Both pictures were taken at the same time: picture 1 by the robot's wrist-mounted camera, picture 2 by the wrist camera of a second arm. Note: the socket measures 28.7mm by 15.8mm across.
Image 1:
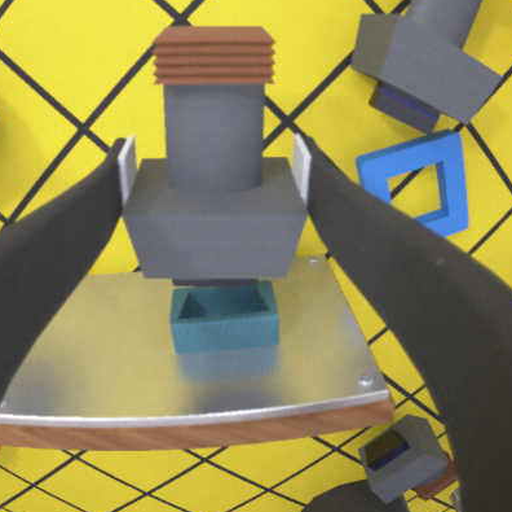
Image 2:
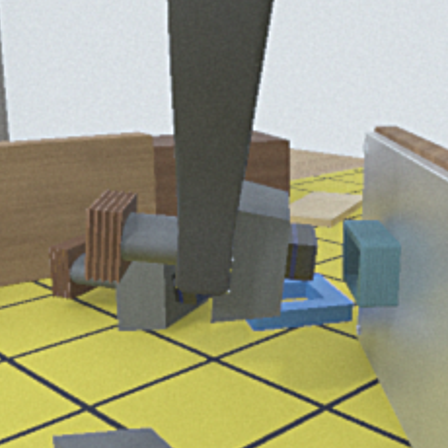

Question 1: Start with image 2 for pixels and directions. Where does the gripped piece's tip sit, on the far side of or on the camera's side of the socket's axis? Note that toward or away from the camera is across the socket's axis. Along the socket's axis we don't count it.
camera's side

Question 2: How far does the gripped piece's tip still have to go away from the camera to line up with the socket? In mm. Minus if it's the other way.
2

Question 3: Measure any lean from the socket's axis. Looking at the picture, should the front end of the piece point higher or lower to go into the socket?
higher

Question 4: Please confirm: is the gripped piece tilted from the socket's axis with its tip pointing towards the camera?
yes

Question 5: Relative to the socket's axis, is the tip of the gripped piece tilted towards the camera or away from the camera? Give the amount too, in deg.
towards, 3°
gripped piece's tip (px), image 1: (215, 274)
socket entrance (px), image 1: (222, 301)
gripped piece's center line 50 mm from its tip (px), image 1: (214, 112)
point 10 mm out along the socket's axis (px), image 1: (220, 274)
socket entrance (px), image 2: (350, 261)
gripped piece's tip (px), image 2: (314, 253)
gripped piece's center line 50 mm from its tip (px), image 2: (159, 238)
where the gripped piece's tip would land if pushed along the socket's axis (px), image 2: (352, 252)
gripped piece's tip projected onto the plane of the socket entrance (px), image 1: (218, 307)
